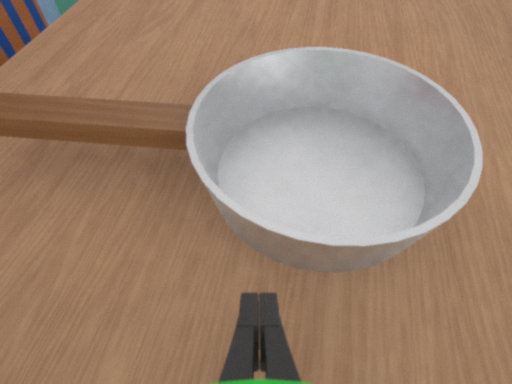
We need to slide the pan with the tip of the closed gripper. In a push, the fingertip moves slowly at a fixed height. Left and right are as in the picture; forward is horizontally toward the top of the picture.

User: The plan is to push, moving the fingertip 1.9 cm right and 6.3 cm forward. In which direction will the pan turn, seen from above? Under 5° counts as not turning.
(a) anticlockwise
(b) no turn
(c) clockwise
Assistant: b
